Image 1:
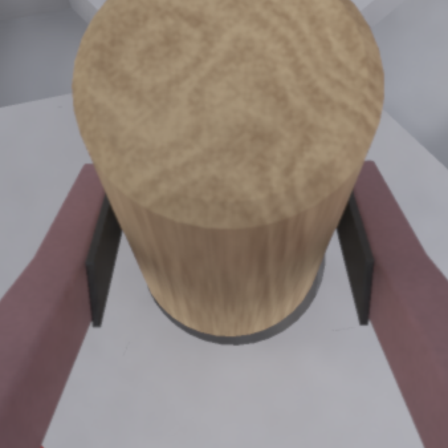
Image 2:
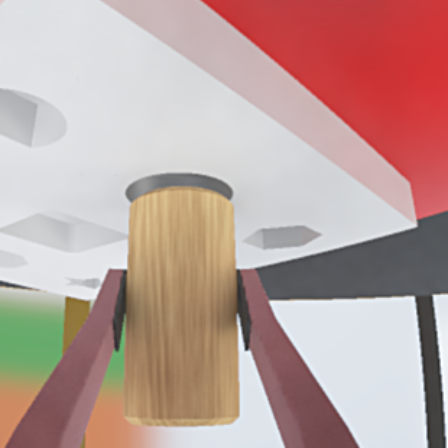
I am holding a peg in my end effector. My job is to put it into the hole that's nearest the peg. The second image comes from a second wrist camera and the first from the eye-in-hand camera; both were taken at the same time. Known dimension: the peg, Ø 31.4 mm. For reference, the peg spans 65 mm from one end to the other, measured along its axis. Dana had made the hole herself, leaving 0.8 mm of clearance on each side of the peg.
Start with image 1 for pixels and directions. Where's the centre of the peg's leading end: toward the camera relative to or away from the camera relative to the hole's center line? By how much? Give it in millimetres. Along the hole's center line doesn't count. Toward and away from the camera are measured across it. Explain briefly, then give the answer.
Image 1: leading end at (229, 249), hole at (233, 253)
Image 2: leading end at (181, 204), hole at (179, 195)
Let g be the gap along the axis, d the offset away from image 1's camera, and s the offset to the right in image 1
s ≈ -0.7 mm
In image 1 it looks 0.7 mm out along the axis: 0.27 g + 0.96 d + 0.01 s = 0.7
In image 2 it looks 2.8 mm out along the axis: 0.92 g + 0.38 d = 2.8
Solving: g = 3.1 mm, d = -0.1 mm
Answer: 0.1 mm toward
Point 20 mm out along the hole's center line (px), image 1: (233, 218)
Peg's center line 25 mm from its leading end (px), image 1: (228, 202)
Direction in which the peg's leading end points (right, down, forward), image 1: [0.02, 0.30, 0.95]
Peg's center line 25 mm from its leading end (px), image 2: (181, 285)
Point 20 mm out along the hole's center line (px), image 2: (179, 258)
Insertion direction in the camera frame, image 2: [0.00, -0.88, 0.47]
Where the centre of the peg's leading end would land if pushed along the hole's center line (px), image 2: (181, 195)
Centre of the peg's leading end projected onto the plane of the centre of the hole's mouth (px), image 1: (229, 253)
